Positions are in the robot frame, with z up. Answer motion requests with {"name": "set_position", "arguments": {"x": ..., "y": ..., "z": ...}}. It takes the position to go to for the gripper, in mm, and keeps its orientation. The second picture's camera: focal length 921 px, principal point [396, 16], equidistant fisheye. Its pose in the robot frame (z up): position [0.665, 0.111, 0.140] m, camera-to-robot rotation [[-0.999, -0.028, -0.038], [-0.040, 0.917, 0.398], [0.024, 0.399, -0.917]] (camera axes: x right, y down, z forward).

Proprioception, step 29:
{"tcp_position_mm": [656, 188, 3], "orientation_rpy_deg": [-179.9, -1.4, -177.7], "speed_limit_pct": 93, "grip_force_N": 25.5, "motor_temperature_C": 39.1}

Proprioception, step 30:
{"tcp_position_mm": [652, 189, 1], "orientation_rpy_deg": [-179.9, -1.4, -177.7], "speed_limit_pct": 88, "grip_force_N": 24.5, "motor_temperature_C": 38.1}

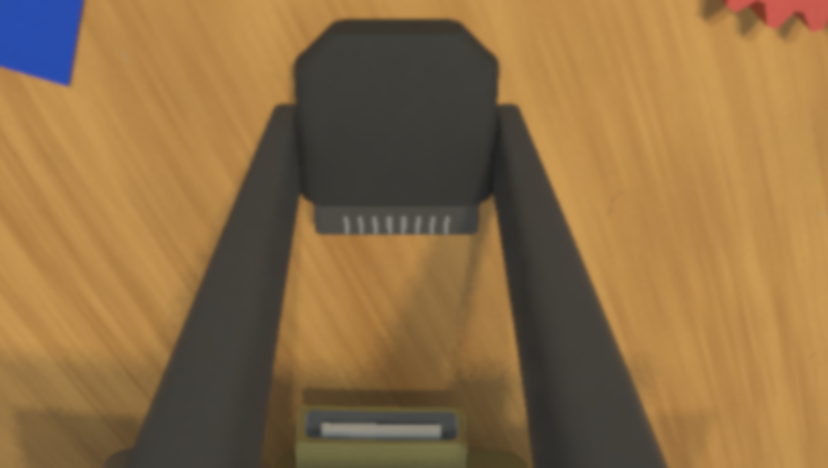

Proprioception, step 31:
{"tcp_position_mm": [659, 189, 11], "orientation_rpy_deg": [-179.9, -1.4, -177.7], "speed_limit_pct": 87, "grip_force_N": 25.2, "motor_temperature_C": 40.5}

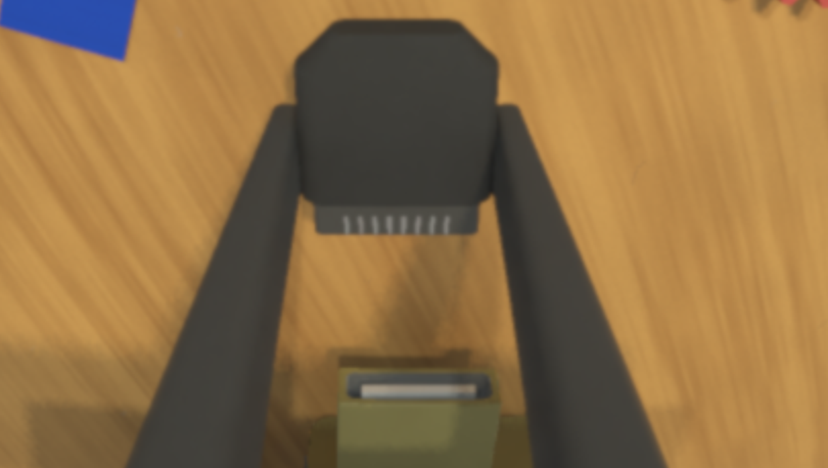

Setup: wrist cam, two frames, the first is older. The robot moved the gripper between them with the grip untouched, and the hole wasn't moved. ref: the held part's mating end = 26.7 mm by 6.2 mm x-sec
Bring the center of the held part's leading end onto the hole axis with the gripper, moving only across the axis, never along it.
{"name": "set_position", "arguments": {"x": 653, "y": 189, "z": 12}}
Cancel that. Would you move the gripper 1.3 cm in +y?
{"name": "set_position", "arguments": {"x": 659, "y": 202, "z": 11}}
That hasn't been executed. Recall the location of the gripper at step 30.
[652, 189, 1]
